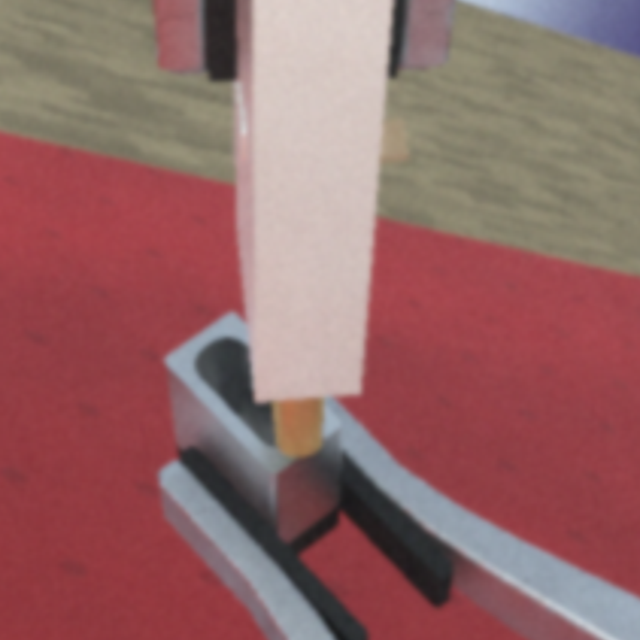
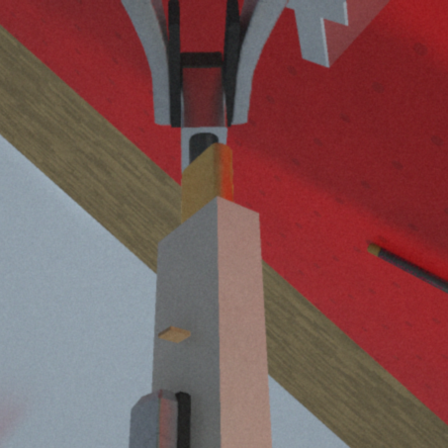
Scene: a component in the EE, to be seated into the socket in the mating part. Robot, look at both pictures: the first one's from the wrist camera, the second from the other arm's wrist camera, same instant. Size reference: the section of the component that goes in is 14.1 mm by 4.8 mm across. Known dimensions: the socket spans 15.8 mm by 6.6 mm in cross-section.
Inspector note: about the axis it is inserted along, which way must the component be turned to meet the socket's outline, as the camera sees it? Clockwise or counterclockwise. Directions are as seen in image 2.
counterclockwise

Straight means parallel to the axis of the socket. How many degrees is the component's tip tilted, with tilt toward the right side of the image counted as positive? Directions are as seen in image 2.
2°

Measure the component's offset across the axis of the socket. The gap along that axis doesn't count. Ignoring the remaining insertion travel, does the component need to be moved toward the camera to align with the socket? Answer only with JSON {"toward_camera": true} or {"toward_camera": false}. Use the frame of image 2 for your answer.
{"toward_camera": false}

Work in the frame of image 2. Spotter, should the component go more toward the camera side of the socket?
No
